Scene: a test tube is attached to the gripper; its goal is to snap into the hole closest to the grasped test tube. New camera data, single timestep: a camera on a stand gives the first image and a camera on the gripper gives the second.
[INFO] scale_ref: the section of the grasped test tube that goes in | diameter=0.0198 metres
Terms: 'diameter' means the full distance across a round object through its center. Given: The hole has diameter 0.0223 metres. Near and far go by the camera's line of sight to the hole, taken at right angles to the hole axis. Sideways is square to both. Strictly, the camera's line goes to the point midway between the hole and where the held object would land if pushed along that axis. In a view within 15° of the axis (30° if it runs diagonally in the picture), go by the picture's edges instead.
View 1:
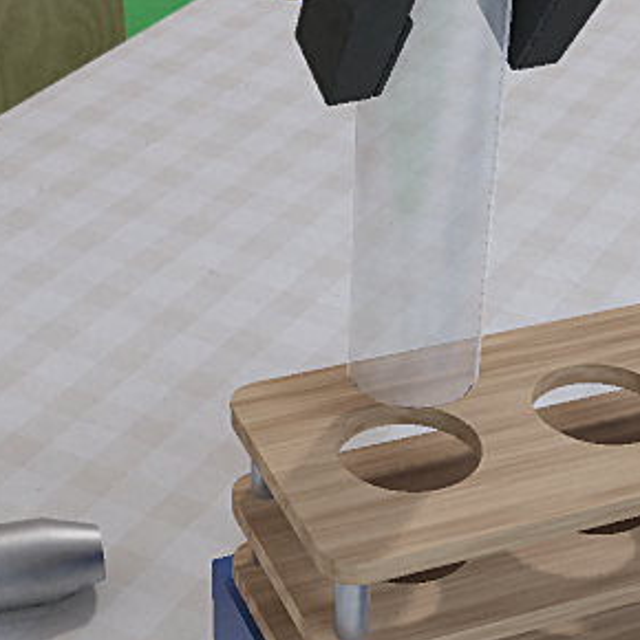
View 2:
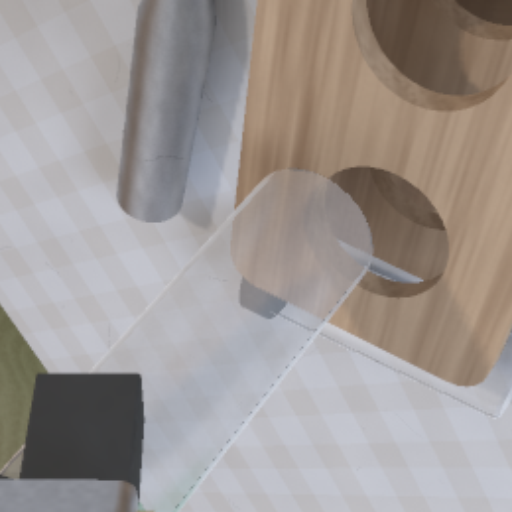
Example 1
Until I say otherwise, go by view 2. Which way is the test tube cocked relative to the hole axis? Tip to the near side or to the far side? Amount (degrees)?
0°

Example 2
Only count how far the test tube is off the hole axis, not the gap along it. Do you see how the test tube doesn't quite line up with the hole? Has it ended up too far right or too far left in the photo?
It's ended up too far left.

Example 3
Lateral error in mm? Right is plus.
-8 mm

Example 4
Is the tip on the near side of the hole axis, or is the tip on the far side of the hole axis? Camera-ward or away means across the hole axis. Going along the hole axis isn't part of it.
near side

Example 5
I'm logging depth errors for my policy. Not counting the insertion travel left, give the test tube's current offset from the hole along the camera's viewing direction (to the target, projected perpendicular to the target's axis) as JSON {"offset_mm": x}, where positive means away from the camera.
{"offset_mm": -1}

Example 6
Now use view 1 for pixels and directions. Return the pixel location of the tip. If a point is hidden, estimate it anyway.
[412, 375]

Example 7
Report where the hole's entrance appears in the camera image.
[408, 446]

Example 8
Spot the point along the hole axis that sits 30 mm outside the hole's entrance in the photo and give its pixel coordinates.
[419, 274]

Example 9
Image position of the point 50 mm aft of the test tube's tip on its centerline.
[431, 64]

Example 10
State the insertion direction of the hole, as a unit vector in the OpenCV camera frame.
[-0.04, 0.80, 0.60]

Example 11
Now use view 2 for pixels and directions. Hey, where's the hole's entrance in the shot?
[378, 235]

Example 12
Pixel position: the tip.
[313, 227]

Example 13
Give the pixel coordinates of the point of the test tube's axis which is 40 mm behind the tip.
[160, 410]

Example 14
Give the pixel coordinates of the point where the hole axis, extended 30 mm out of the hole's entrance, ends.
[275, 365]

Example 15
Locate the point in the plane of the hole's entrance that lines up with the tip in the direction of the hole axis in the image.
[339, 196]

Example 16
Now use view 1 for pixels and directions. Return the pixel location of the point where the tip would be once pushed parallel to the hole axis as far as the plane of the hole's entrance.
[409, 416]
